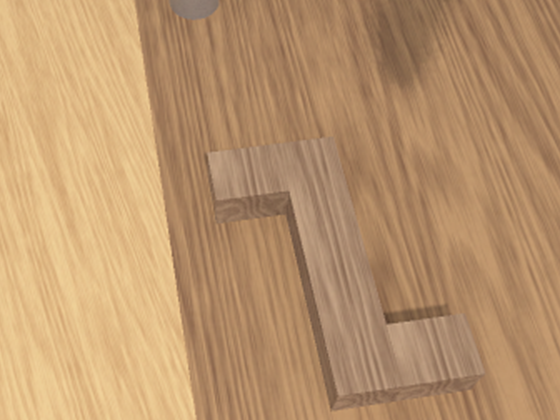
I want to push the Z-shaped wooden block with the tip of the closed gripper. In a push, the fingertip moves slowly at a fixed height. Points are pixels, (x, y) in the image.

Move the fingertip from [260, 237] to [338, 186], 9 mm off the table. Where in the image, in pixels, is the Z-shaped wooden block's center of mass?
[332, 265]

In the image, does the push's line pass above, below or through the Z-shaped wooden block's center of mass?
Above it

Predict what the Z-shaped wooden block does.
It slides, and turns clockwise by about 25° (seen from above).
